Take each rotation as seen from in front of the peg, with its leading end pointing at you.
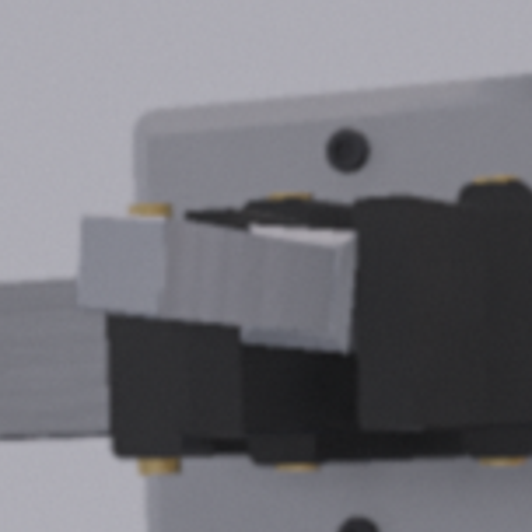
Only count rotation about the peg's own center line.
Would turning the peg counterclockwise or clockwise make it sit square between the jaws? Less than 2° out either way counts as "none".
counterclockwise

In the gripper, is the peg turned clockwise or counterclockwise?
clockwise
